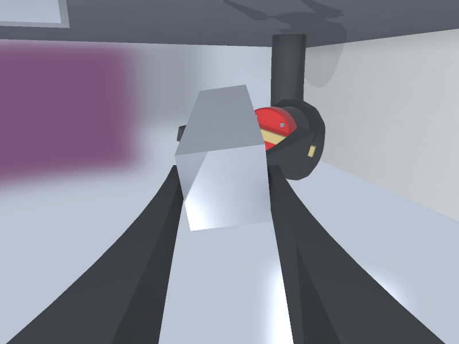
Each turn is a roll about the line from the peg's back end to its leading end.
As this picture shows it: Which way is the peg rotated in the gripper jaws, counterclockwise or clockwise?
Counterclockwise
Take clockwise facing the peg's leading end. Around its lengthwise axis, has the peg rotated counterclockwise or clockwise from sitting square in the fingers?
Clockwise
